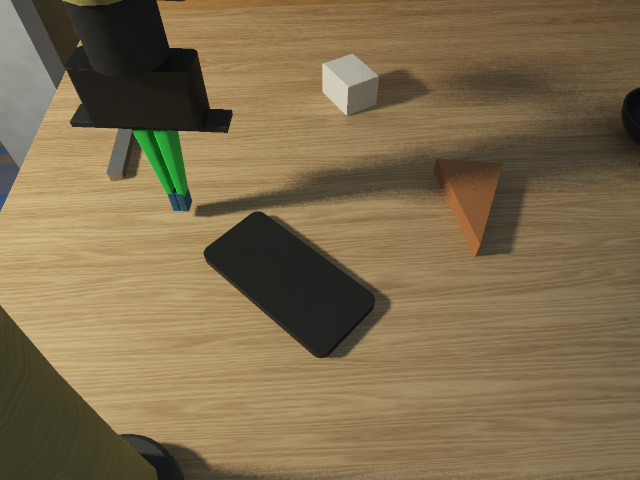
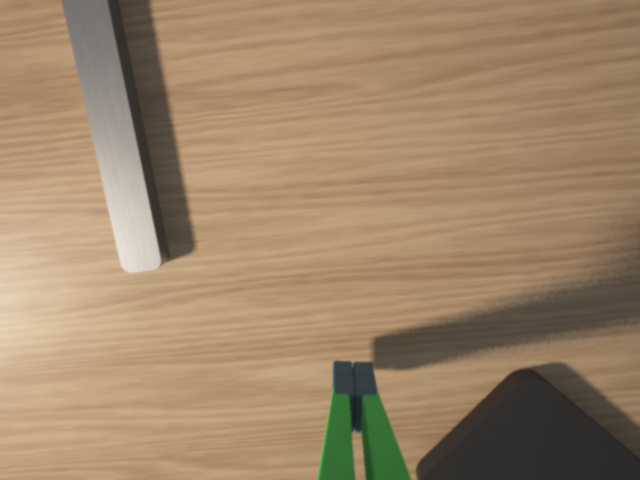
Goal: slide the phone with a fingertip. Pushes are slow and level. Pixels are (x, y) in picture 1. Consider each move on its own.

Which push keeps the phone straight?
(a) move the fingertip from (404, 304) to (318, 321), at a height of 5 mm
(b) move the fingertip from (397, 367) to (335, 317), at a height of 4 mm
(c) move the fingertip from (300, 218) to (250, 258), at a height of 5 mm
(b)
